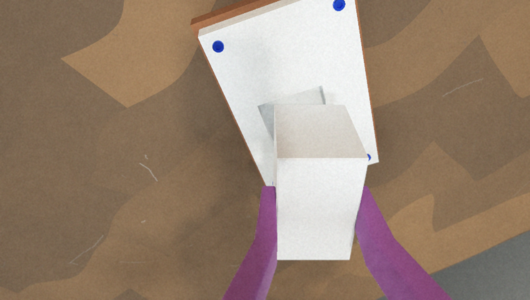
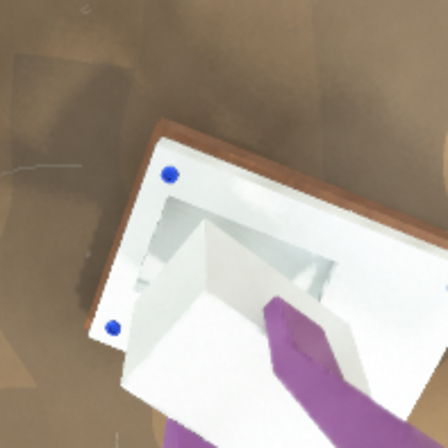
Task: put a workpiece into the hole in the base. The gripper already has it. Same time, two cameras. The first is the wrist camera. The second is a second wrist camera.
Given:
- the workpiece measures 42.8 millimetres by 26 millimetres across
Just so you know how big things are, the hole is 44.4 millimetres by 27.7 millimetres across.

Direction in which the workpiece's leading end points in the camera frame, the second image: [-0.02, -0.31, 0.95]
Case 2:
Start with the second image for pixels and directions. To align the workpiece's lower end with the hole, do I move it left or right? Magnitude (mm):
Left, 4.3 mm
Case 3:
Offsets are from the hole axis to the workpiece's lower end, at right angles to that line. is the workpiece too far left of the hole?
no
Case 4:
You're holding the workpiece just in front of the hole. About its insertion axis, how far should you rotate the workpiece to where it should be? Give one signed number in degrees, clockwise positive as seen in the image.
-18°
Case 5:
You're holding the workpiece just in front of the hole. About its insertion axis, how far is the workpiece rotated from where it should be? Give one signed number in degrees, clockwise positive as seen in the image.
+18°
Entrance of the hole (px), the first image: (302, 136)
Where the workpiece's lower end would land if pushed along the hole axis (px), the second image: (249, 283)
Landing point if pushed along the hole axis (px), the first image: (299, 129)
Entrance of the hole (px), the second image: (233, 277)
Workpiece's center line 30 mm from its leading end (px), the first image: (314, 201)
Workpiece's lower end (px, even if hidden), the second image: (243, 312)
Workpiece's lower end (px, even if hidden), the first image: (305, 152)
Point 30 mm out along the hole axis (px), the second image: (218, 335)
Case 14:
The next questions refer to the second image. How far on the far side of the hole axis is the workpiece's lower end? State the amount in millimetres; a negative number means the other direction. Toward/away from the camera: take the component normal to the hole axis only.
0.6
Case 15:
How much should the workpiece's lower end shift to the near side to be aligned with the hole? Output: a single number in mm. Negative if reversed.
0.6
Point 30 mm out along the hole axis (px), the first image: (314, 183)
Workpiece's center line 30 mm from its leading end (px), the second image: (249, 382)
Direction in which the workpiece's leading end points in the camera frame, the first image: [0.00, -0.54, 0.84]
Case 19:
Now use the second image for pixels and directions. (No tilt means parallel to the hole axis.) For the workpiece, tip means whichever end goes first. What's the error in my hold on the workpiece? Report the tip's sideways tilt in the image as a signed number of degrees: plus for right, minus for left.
-8°
